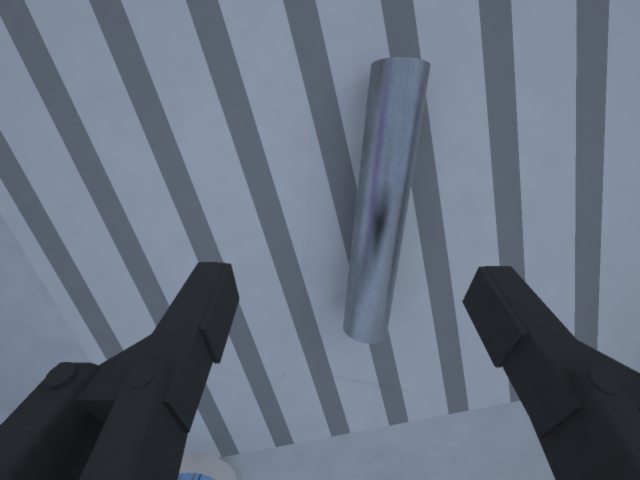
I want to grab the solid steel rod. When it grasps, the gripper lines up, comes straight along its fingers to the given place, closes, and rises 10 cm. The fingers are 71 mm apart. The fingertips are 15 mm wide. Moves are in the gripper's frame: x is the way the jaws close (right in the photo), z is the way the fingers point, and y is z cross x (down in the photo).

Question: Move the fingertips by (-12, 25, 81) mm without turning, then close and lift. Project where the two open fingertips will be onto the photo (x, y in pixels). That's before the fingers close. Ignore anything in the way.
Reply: (256, 211) and (377, 212)

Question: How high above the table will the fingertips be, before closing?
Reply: 8 mm

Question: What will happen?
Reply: A finger hits the solid steel rod on the way in.

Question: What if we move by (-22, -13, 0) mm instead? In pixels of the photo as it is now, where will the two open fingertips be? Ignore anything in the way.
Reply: (148, 248) and (404, 252)

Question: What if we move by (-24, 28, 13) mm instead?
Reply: (196, 305) and (372, 308)

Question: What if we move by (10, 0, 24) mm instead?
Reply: (277, 234) and (468, 236)

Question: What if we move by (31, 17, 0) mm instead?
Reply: (336, 317) and (544, 320)
